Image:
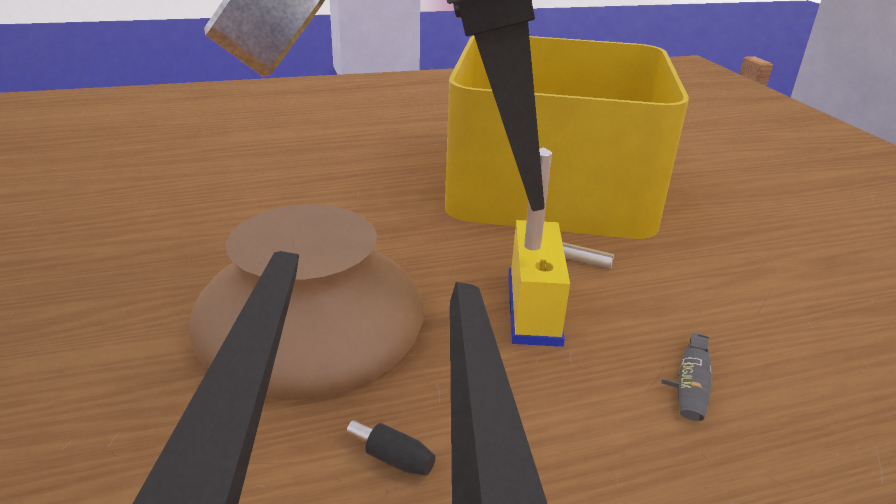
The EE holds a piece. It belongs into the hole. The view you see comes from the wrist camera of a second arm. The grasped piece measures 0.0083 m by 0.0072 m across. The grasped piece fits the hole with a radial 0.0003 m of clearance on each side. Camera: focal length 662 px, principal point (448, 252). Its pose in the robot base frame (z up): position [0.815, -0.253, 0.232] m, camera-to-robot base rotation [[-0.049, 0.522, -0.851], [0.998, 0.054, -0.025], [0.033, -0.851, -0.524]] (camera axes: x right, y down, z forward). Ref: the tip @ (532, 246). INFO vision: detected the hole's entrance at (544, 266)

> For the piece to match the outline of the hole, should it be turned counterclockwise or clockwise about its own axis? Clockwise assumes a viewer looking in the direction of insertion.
Counterclockwise
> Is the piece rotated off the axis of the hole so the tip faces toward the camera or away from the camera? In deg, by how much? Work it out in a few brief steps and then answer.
If it were straight, the piece would be seen about 59° from end-on
It's seen about 60° from end-on
Its top leans 60 - 59 = 1° away from the camera, so its tip points toward the camera
So: Toward, 1 degree
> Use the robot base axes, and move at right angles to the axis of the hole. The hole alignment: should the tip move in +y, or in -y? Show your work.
Move right ≈ 5.8 mm, along [0.13, 0.99, 0.00]
Move away from the camera ≈ -0.2 mm, along [-0.99, 0.13, 0.00]
y: 5.8 × 0.99 + -0.2 × 0.13 = 5.7 mm
So: +y
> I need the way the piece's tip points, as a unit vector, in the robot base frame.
[0.01, 0.01, -1.00]
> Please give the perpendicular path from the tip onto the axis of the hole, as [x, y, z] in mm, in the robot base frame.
[1.0, 5.8, 0.0]
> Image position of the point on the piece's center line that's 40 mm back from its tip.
(541, 158)
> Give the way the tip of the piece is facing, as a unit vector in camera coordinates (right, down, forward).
[-0.03, 0.86, 0.51]
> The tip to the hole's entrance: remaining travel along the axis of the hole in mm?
8.7 mm
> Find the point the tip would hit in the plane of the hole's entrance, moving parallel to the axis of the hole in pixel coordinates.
(530, 264)
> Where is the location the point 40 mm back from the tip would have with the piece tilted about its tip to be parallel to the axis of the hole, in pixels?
(542, 158)
